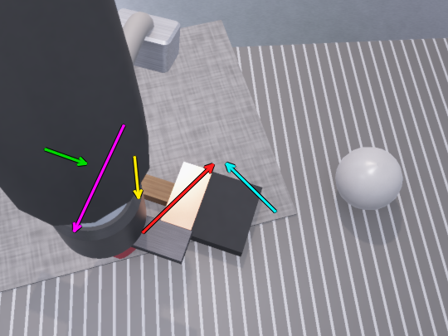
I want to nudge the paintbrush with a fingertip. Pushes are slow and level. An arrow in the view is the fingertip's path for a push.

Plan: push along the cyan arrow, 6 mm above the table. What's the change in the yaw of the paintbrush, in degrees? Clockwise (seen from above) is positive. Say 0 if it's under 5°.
-25
